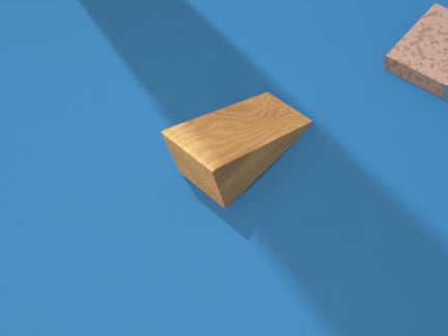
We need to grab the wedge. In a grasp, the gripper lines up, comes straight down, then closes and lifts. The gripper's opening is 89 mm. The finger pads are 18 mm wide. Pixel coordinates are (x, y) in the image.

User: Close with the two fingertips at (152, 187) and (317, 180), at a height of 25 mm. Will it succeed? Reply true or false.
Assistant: false
